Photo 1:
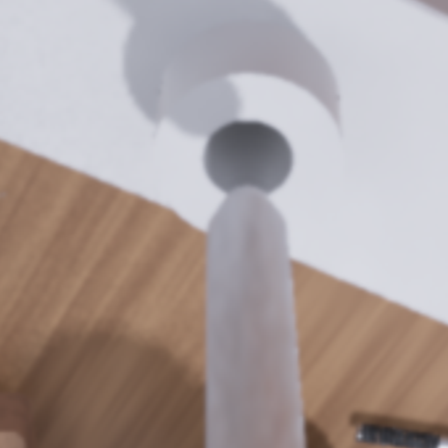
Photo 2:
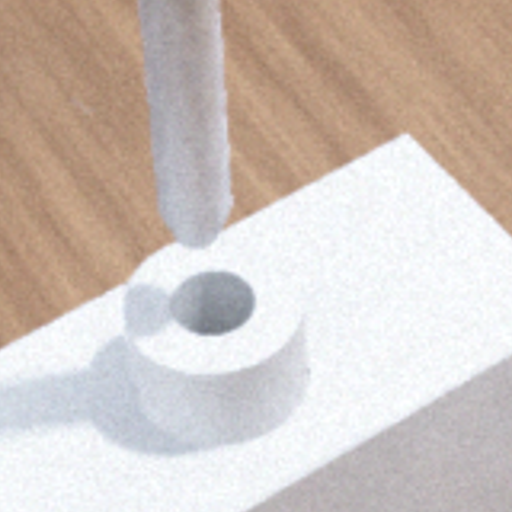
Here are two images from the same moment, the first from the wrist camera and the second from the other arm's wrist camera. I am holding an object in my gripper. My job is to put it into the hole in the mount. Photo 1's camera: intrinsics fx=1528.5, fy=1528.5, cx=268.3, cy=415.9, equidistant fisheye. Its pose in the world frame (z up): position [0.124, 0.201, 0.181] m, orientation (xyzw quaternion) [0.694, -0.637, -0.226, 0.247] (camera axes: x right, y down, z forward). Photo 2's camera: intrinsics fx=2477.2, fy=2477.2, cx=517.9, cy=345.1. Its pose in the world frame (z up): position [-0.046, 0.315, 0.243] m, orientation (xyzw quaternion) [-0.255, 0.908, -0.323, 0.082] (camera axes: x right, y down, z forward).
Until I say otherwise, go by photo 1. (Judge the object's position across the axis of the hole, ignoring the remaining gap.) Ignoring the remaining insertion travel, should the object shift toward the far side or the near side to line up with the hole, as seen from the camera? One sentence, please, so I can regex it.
It should shift toward the far side.

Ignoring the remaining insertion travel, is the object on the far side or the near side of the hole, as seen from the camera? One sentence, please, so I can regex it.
It is on the near side.

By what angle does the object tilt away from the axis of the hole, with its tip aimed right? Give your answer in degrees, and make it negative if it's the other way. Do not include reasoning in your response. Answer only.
-2

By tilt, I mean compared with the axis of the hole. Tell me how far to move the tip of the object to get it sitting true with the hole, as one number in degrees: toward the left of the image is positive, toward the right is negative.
-2°
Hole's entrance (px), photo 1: [248, 159]
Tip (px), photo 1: [246, 206]
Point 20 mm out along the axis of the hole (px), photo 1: [245, 282]
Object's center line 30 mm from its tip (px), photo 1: [255, 437]
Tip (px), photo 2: [197, 233]
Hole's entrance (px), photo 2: [213, 302]
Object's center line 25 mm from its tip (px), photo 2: [181, 35]
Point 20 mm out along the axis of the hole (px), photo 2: [195, 160]
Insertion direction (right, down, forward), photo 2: [-0.02, 0.63, 0.78]
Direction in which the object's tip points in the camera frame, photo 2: [-0.05, 0.64, 0.76]
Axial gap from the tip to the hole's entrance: 9.6 mm
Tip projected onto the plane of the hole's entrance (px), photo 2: [205, 300]
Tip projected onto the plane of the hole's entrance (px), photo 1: [247, 151]

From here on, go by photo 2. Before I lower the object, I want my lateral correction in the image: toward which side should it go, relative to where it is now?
The right.
